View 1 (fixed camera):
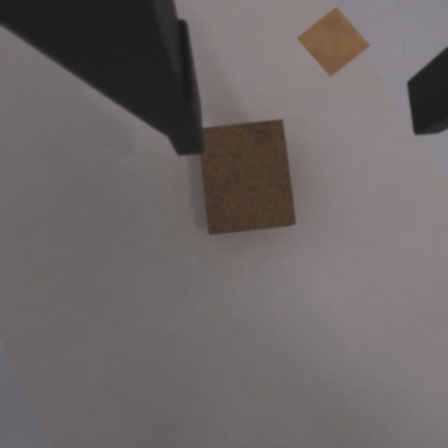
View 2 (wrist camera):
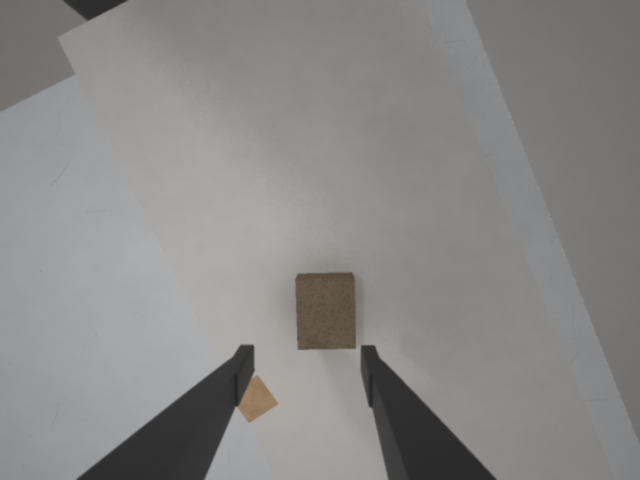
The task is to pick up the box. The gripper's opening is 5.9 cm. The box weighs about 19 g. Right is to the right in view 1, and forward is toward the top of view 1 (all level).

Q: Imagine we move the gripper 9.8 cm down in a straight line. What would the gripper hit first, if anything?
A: The box
